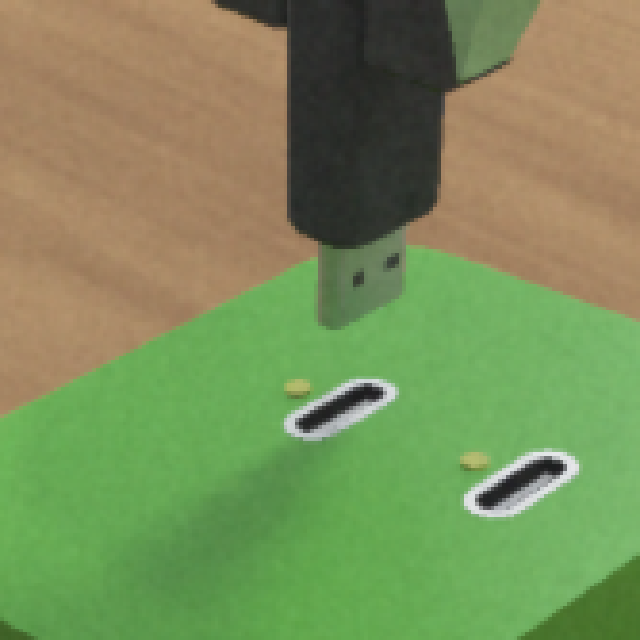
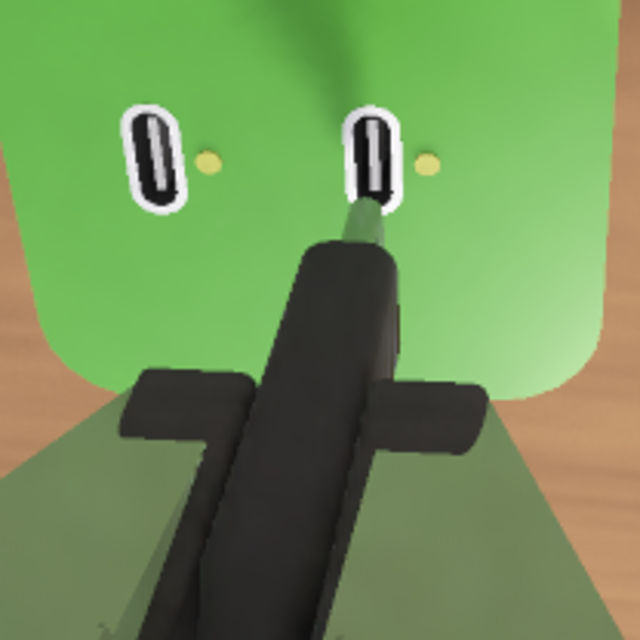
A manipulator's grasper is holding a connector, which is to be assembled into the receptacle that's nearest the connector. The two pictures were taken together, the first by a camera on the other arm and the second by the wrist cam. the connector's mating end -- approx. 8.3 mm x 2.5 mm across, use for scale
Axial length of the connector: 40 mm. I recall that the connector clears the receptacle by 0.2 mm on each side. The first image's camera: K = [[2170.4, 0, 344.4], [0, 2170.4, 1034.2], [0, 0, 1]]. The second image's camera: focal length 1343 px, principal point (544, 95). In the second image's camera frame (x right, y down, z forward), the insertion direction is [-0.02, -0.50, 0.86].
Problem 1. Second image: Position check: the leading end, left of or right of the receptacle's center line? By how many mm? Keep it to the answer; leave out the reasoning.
Right, 0.6 mm
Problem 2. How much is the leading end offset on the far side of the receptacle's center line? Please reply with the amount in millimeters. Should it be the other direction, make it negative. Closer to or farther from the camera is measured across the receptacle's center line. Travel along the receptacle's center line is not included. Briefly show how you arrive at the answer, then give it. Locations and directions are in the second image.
The second image: leading end at (368, 240), receptacle at (373, 161)
The first image: leading end at (360, 308), receptacle at (340, 408)
Let g be the gap along the axis, d the offset away from the second image's camera, and s the offset to the right in the second image
s ≈ 0.6 mm
In the second image it looks 5.9 mm out along the axis: 0.55 g + 0.83 d = 5.9
In the first image it looks 7.0 mm out along the axis: 0.88 g + 0.28 d + 0.38 s = 7.0
Solving: g = 6.9 mm, d = 2.5 mm
=> +2.5
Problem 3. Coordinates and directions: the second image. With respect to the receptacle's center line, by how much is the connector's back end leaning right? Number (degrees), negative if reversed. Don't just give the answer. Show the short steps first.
Leading end at (368, 240)
30 mm back along its center line: (283, 561)
If it were straight, that would be at (317, 560)
The difference has a component of 33.0 px left
At about 17.97 px/mm, that's 33.0 / 17.97 = 1.8 mm
Its back end leans asin(1.8 / 30) = 3° that way, so its leading end points right
=> -3
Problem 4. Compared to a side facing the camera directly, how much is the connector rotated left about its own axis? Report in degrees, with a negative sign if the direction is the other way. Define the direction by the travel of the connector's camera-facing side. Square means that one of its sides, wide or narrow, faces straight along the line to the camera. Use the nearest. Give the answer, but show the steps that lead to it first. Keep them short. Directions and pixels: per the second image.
Across its leading end, its midline runs from (352, 240) to (385, 241)
Square to the camera, that would run from (352, 236) to (384, 245)
So it's rolled about 14° left
=> +14
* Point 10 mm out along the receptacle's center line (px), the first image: (336, 279)
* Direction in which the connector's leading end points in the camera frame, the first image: [-0.02, 0.69, 0.73]
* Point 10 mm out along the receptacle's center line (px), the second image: (360, 237)
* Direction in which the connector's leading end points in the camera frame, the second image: [0.05, -0.51, 0.86]
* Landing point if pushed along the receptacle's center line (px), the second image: (376, 190)
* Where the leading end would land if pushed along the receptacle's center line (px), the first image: (362, 394)
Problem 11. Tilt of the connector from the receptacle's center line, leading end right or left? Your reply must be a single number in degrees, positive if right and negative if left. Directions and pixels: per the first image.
-3
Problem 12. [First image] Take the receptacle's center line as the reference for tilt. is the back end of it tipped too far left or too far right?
right
